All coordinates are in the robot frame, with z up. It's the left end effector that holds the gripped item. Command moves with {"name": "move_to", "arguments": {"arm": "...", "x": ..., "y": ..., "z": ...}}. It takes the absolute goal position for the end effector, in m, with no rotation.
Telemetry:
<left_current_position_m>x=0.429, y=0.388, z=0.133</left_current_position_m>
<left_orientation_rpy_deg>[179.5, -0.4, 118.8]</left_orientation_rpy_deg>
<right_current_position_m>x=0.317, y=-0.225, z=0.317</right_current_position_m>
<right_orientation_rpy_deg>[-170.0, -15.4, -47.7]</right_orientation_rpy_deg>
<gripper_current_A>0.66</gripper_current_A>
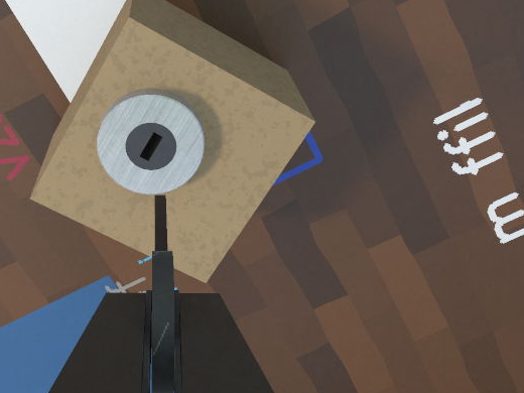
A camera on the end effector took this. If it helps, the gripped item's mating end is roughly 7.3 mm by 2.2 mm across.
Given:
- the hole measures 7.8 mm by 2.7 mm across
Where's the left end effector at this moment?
x=0.429, y=0.388, z=0.133
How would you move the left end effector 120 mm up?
{"name": "move_to", "arguments": {"arm": "left", "x": 0.429, "y": 0.388, "z": 0.253}}
